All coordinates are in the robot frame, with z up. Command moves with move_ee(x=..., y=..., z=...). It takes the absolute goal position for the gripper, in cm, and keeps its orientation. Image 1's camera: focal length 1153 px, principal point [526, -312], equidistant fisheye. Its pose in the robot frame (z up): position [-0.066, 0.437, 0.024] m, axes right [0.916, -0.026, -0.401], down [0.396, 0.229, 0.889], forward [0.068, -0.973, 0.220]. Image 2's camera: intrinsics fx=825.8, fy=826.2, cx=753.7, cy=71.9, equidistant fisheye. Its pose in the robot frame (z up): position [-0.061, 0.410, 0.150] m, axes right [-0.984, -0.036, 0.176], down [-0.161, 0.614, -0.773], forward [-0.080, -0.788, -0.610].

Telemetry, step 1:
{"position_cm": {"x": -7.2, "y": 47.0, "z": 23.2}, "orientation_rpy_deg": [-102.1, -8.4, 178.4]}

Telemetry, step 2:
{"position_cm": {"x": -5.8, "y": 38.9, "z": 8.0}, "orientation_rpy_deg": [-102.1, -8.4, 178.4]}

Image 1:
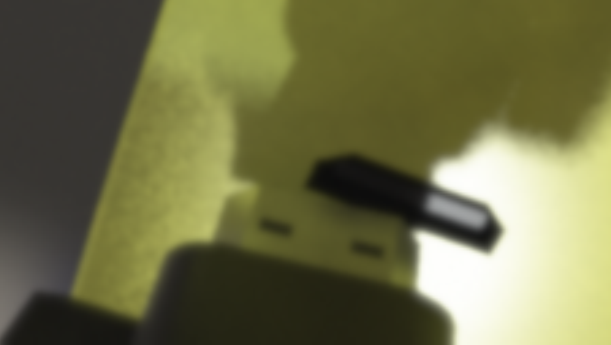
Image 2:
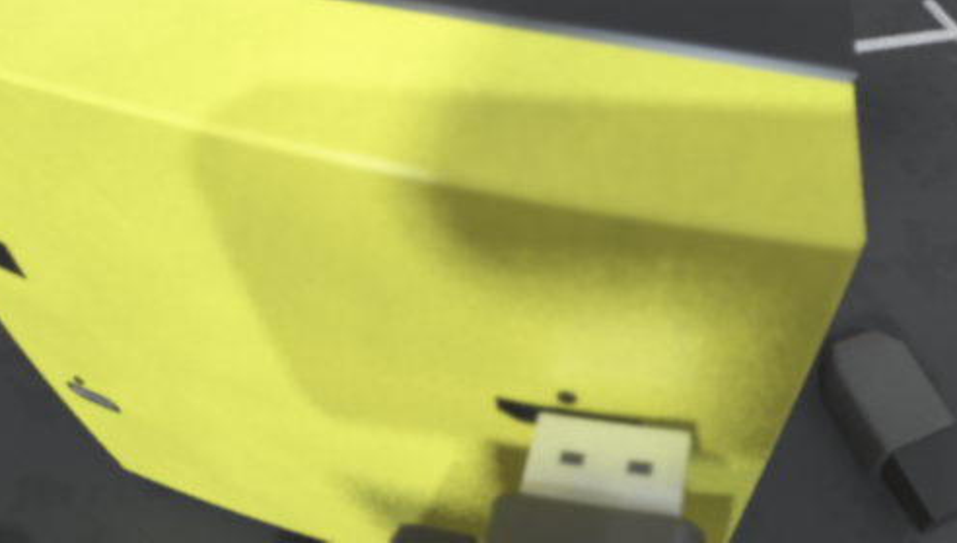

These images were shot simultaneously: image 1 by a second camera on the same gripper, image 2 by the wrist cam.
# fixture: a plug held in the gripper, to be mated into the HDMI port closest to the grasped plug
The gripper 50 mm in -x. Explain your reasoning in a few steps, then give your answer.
Now at {"x": -5.8, "y": 38.9, "z": 8.0}
Move by {"x": -5.0, "y": 0.0, "z": 0.0}
x: -5.8 - 5.0 = -10.8
y: 38.9 + 0.0 = 38.9
z: 8.0 + 0.0 = 8.0
Final answer: move_ee(x=-10.8, y=38.9, z=8.0)
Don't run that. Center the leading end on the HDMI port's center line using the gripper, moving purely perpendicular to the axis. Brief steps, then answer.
Now at {"x": -5.8, "y": 38.9, "z": 8.0}
Move by {"x": 0.5, "y": 0.0, "z": -0.3}
x: -5.8 + 0.5 = -5.3
y: 38.9 + 0.0 = 38.9
z: 8.0 - 0.3 = 7.7
Final answer: move_ee(x=-5.3, y=38.9, z=7.7)
